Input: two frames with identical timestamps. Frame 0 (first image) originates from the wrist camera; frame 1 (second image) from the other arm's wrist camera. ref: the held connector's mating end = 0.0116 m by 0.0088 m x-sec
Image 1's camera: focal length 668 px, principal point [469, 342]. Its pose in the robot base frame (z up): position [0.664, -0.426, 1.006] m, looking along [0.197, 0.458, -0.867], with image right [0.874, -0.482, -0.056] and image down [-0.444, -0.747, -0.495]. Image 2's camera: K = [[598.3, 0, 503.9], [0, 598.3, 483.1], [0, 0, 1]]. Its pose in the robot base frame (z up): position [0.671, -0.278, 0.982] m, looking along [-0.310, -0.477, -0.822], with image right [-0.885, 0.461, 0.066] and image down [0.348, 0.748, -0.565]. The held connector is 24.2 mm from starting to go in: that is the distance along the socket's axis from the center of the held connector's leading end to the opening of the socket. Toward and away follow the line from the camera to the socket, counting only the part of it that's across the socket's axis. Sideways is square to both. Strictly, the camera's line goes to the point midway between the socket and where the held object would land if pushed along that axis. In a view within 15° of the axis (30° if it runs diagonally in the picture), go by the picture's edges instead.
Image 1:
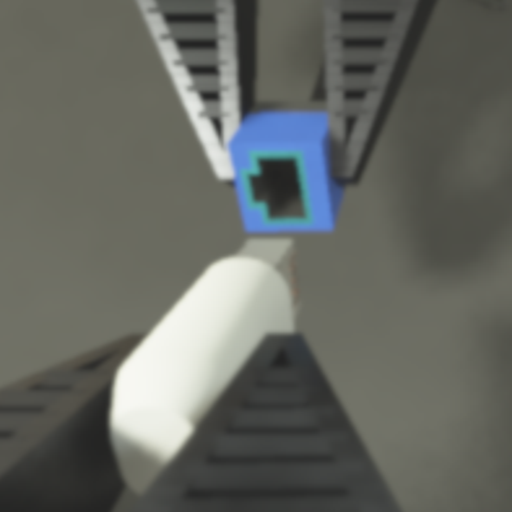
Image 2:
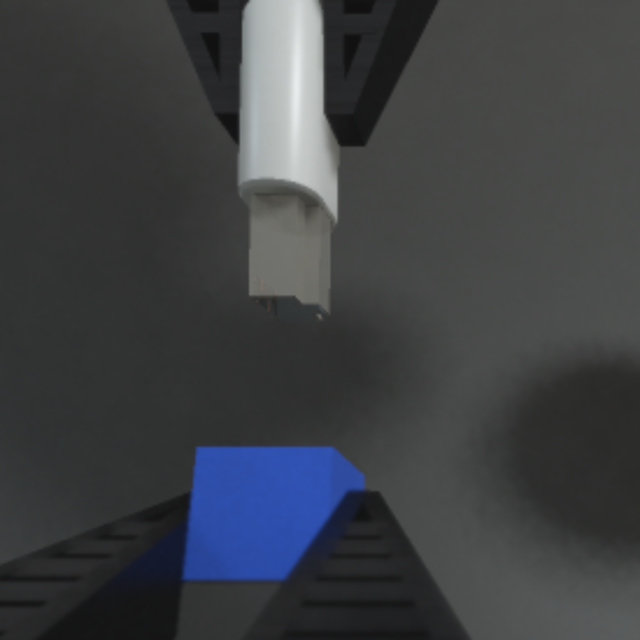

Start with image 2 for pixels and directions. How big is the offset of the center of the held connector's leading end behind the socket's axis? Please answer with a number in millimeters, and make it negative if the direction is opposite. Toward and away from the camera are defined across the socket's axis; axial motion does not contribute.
4.5
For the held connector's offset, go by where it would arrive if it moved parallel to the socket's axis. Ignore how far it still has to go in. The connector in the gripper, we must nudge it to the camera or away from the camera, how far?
To the camera, 4.5 mm.
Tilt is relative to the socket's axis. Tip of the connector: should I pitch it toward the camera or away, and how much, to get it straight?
Toward, 9°
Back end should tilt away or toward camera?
away
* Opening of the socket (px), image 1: [282, 188]
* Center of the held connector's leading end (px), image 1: [276, 273]
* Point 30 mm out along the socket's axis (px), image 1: [242, 273]
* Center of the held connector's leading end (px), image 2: [287, 311]
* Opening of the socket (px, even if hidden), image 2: [289, 462]
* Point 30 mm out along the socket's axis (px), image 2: [304, 262]
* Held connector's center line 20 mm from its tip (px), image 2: [290, 180]
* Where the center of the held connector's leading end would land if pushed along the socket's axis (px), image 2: [275, 468]
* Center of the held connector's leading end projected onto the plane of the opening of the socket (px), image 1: [302, 206]
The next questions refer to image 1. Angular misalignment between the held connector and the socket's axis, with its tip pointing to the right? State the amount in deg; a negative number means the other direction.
5
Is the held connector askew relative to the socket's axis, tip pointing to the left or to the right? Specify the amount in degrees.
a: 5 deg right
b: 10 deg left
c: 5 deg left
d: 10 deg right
a
